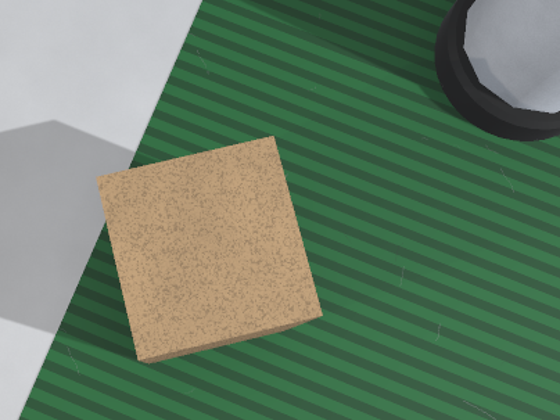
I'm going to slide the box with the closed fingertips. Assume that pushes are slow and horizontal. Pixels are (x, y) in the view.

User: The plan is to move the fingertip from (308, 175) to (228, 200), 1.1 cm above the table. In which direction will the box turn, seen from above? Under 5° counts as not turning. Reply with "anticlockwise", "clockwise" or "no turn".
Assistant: anticlockwise
